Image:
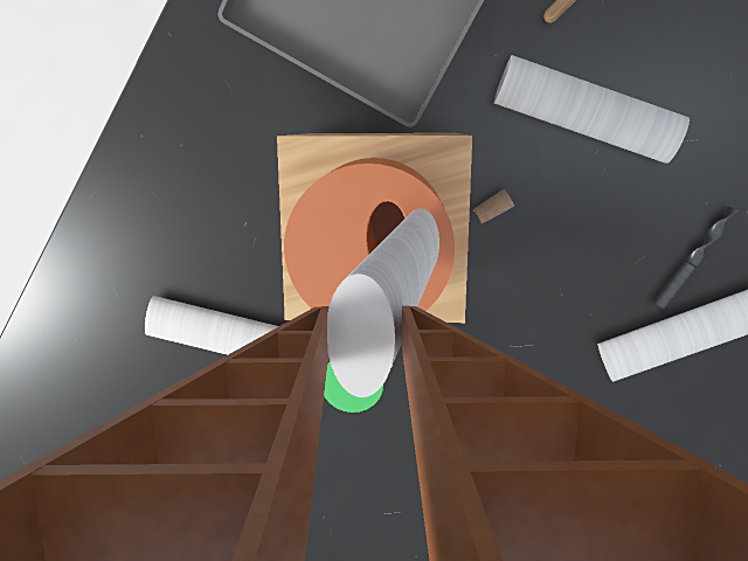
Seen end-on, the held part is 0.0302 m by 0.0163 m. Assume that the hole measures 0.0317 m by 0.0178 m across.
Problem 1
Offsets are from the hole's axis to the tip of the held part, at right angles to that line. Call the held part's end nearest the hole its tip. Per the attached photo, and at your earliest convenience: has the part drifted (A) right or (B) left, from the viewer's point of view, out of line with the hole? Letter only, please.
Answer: A
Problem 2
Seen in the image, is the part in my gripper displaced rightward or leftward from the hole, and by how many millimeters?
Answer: Rightward, 14.0 mm
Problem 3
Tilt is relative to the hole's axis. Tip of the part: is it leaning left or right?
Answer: Right.
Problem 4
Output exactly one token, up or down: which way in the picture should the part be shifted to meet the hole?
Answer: up
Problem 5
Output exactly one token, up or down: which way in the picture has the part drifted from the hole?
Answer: down
